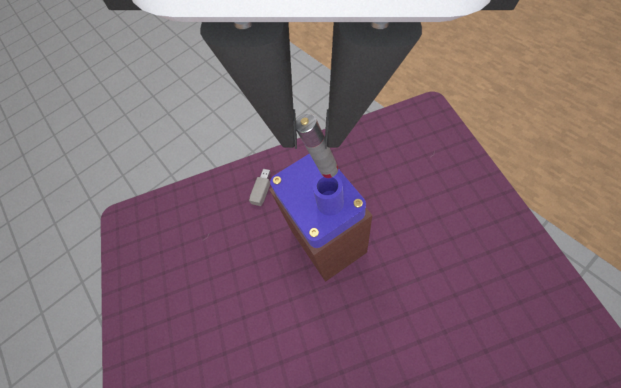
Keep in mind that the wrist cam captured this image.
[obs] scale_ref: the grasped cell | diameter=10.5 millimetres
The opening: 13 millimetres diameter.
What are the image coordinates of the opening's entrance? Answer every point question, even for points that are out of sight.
(327, 185)
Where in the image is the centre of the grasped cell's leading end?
(329, 170)
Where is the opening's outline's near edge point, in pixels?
(328, 195)
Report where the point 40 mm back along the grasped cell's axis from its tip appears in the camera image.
(307, 127)
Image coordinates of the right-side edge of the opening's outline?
(338, 184)
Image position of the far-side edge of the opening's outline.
(326, 176)
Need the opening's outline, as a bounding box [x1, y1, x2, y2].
[316, 176, 338, 195]
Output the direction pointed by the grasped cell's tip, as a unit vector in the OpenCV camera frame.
[0.30, 0.42, 0.85]
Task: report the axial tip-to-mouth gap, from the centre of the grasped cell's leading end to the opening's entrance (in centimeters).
1.2 cm
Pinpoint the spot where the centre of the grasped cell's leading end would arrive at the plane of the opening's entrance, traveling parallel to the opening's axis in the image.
(330, 180)
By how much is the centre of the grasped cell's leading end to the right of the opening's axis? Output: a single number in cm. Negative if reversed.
0.2
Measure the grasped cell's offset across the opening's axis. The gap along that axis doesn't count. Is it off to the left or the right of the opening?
right
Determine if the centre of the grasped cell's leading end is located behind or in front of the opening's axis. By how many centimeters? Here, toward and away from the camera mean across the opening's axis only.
Behind, 0.3 cm
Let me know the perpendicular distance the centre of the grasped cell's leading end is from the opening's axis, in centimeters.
0.4 cm
